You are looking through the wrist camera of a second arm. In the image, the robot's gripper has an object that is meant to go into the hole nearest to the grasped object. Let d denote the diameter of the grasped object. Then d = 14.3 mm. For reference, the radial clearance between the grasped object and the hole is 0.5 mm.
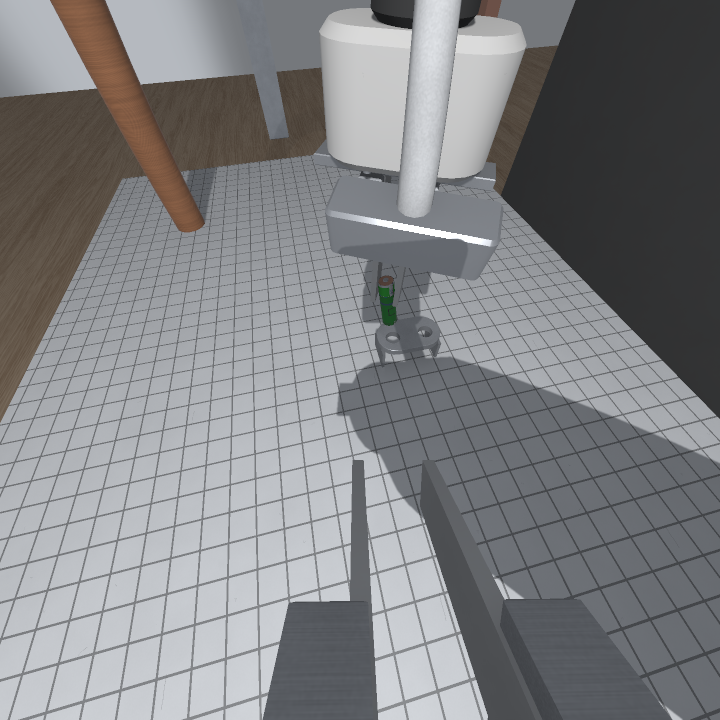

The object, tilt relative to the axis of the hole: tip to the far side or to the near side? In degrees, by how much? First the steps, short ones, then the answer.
If it were straight, the object would be seen about 41° from end-on
It's seen about 43° from end-on
Its upper end leans 43 - 41 = 2° to the far side, so its tip points to the near side
Final answer: near side, 2°
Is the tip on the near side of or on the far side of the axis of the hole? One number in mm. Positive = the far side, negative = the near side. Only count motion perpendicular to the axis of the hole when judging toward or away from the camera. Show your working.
Tip at (389, 320), hole at (392, 337)
Gap along the axis ≈ 22.5 mm
Pushed straight in, it lands at (388, 334)
Its miss has a component of 2.4 px to the far side
Scale that way ≈ 0.74 px/mm
Offset = 2.4 / 0.74 = 3.2 mm
Final answer: 3.2
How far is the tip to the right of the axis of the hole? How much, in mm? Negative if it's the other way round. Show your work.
Tip at (389, 320), hole at (392, 337)
Gap along the axis ≈ 22.5 mm
Pushed straight in, it lands at (388, 334)
Its miss has a component of 5.0 px left
Scale that way ≈ 0.95 px/mm
Offset = 5.0 / 0.95 = 5.3 mm
Final answer: -5.3
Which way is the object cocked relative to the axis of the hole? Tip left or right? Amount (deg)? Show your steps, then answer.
Tip at (389, 320)
50 mm back along its center line: (385, 280)
If it were straight, that would be at (393, 281)
The difference has a component of 7.9 px left
At about 1.18 px/mm, that's 7.9 / 1.18 = 6.7 mm
Its upper end leans asin(6.7 / 50) = 8° that way, so its tip points right
Final answer: right, 8°
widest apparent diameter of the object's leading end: 14 px
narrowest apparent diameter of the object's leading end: 10 px
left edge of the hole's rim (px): (385, 336)
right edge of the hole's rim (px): (400, 338)
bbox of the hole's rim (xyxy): [385, 331, 400, 343]
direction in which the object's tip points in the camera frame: [0.15, 0.57, 0.81]
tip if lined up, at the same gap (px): (394, 323)
